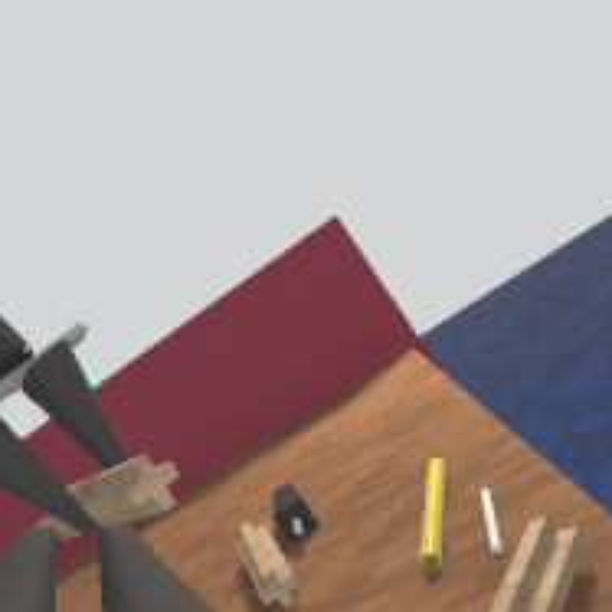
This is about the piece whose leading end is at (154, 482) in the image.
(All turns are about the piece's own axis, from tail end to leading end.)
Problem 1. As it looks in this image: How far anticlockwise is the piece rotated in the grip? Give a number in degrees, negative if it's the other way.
-6
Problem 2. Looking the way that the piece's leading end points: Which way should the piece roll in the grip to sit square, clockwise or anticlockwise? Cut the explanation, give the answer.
Clockwise
